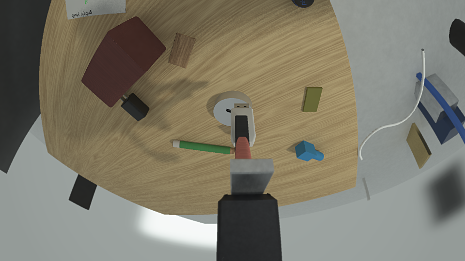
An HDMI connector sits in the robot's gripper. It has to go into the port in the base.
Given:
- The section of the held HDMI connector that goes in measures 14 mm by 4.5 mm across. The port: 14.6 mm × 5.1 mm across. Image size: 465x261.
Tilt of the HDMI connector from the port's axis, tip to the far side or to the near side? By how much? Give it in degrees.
Hard to tell from this view: somewhere between 14° to the near side and 19° to the far side. I'd look again from closer, or from another side.
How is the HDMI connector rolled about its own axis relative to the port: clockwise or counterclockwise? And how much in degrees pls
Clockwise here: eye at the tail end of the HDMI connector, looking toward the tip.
Hard to tell from this view: probably between 7° counterclockwise and 39° counterclockwise. I'd look again from closer, or from another side.
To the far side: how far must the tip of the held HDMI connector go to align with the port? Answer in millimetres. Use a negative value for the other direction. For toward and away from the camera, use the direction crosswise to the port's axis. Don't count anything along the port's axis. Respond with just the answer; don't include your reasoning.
52.1
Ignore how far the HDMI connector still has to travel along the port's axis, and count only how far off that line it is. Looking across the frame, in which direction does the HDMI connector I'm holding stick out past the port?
To the right.
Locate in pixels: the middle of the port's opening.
(231, 111)
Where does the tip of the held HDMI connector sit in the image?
(241, 105)
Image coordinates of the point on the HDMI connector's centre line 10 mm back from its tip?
(241, 112)
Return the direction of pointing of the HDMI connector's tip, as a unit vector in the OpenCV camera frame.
[0.00, -0.77, 0.63]
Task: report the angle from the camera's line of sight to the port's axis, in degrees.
43
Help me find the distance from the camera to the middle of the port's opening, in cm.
23.1 cm
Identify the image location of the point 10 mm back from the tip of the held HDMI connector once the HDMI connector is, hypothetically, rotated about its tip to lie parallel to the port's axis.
(241, 112)
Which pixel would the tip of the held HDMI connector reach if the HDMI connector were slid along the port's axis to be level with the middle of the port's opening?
(242, 79)
